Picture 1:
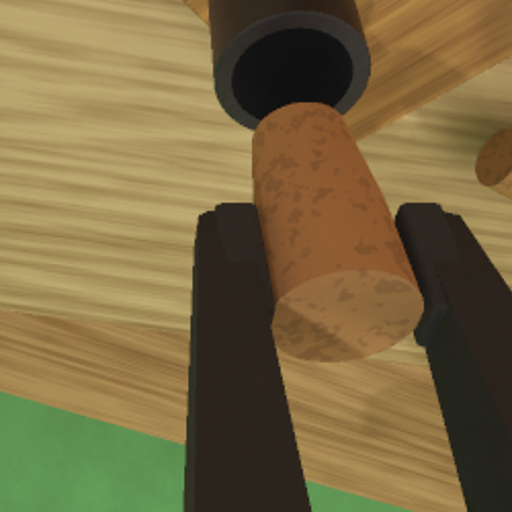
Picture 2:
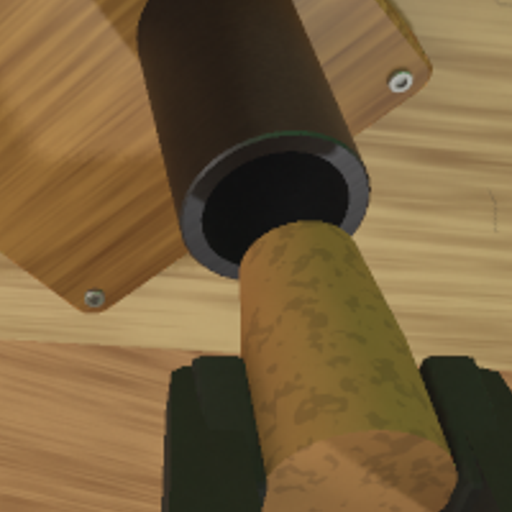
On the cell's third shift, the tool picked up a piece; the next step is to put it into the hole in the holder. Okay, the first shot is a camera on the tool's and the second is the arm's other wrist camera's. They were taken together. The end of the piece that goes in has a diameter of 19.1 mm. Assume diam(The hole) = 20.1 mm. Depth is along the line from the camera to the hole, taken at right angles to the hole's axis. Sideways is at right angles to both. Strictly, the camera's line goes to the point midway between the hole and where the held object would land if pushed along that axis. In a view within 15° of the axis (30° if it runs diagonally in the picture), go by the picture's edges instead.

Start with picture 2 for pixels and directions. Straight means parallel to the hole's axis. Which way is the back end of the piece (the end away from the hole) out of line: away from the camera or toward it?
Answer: Toward it

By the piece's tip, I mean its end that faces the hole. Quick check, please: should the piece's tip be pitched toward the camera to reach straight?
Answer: Yes

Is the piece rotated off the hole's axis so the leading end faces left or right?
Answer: Right

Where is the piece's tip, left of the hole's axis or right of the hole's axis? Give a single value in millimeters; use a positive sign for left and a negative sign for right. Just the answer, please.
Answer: -1

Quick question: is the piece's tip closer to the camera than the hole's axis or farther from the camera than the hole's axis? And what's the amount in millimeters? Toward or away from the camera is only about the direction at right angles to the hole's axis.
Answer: 2 mm closer

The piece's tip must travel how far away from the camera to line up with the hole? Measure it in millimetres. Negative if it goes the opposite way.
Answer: 2
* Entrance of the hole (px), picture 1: (291, 78)
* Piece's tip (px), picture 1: (298, 138)
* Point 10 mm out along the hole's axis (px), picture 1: (298, 116)
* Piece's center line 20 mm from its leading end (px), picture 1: (322, 230)
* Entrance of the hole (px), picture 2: (275, 212)
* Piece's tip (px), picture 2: (298, 267)
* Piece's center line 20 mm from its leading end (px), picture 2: (328, 382)
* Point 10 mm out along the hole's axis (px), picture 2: (291, 261)
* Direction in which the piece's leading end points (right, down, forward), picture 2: [0.00, -0.73, 0.68]
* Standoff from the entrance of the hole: 13 mm
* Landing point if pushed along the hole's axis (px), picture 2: (276, 201)
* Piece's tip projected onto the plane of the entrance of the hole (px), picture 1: (290, 87)

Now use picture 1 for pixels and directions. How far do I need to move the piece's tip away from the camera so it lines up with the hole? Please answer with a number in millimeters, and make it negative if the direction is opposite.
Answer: -2

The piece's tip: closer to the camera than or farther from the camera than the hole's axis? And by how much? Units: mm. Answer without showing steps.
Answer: 2 mm farther
